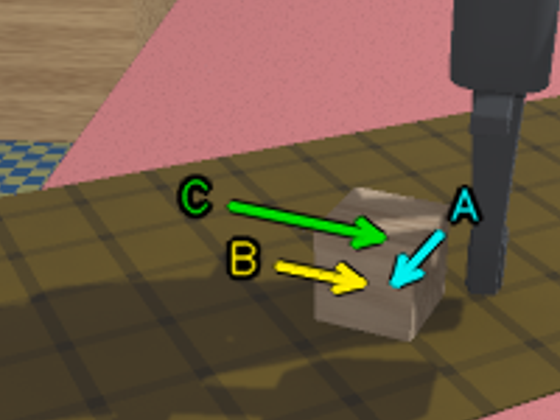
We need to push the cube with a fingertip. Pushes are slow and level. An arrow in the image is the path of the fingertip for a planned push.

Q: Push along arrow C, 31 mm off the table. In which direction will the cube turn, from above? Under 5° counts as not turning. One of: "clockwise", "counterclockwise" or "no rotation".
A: counterclockwise
